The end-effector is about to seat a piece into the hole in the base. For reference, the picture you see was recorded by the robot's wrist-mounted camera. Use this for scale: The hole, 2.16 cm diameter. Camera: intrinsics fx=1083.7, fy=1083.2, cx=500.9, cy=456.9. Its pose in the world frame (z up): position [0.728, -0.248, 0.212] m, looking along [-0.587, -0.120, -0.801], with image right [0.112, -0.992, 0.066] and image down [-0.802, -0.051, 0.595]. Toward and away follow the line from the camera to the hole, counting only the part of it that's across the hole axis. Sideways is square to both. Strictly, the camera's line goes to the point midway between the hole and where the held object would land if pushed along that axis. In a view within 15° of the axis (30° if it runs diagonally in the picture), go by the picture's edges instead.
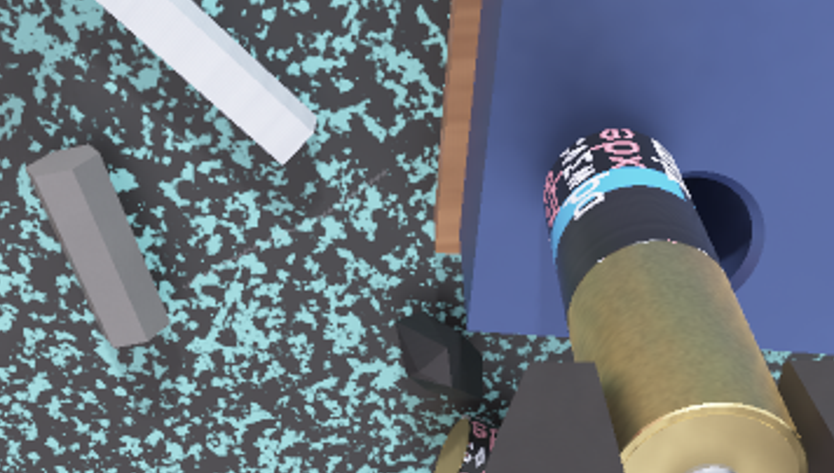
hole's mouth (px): (688, 245)
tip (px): (611, 195)
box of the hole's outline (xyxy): [621, 181, 754, 304]
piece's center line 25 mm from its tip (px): (637, 274)
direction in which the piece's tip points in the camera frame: [-0.06, -0.62, 0.79]
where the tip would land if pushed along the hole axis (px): (608, 187)
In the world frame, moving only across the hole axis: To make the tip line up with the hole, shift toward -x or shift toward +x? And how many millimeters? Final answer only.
9 mm -x
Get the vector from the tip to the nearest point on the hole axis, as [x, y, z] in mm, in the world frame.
[-8.6, -14.6, 0.0]
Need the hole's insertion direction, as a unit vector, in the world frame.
[0.00, 0.00, -1.00]
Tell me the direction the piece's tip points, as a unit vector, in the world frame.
[0.03, -0.01, -1.00]
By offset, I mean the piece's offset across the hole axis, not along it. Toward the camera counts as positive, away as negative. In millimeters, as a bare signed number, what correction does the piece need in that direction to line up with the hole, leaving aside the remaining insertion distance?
-15
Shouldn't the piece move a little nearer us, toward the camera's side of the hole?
No
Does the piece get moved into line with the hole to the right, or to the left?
right
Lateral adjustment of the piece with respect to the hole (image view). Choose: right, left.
Right
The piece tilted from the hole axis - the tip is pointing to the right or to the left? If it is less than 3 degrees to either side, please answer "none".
none
